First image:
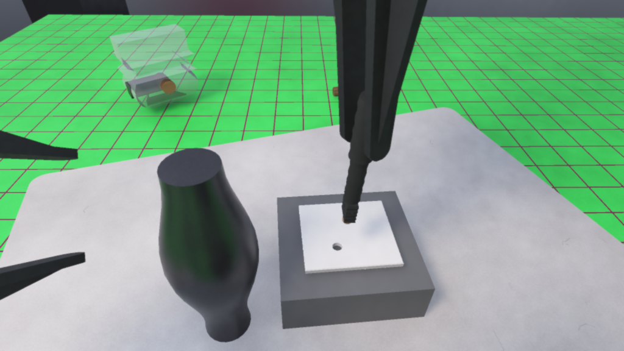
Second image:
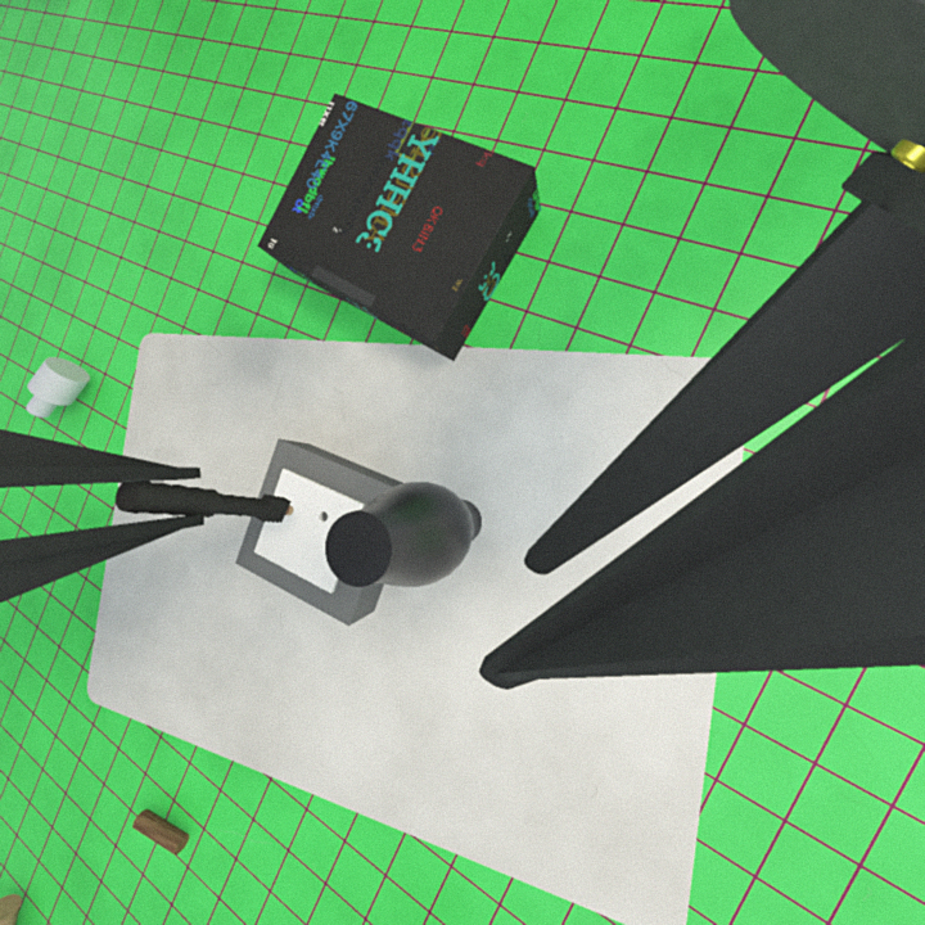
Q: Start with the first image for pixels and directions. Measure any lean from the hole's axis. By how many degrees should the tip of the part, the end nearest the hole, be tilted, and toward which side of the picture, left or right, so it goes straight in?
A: 4° to the right
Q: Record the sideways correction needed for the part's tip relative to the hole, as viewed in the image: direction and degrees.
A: Right, 4°
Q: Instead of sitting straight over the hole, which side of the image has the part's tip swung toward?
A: Left
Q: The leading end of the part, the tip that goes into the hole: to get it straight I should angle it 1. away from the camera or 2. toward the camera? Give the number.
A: 2
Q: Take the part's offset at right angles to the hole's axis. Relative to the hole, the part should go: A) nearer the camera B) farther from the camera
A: B
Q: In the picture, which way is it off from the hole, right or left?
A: right
